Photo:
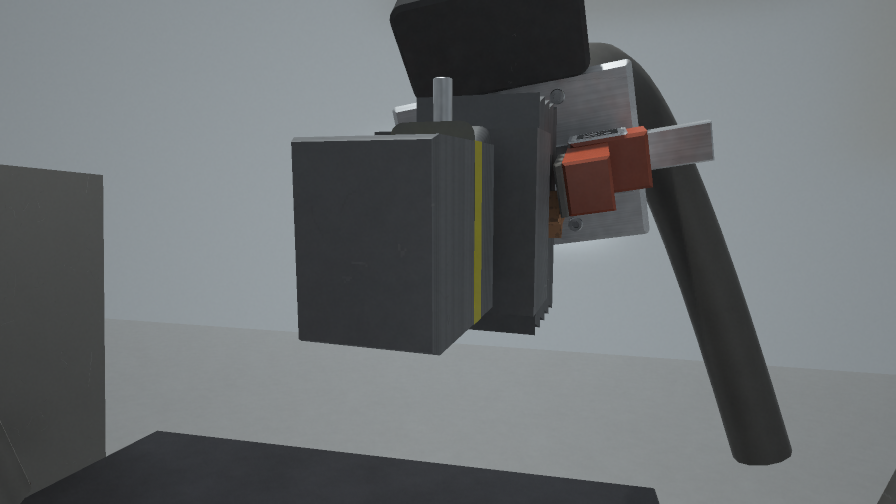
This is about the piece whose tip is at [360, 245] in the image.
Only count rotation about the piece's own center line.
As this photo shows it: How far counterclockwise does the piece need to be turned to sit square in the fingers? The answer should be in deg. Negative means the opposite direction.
8.9
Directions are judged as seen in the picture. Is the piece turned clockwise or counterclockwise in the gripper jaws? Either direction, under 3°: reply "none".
Clockwise
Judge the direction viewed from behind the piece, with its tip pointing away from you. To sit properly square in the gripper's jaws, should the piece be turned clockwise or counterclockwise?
Clockwise
